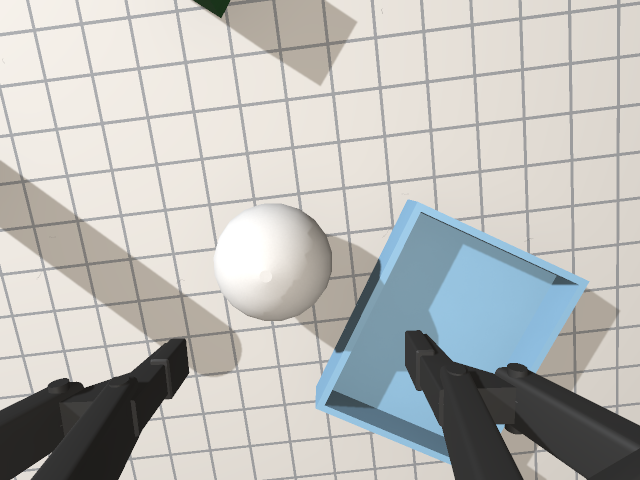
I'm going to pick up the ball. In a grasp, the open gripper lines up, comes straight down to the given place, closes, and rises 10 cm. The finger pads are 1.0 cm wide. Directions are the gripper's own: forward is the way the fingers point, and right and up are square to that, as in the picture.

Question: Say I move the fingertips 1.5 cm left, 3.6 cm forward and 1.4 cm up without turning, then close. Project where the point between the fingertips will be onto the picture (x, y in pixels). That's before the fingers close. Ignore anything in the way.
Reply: (264, 281)

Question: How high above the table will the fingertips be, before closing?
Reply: 7.0 cm

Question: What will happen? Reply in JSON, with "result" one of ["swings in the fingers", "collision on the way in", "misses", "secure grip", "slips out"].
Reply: {"result": "misses"}
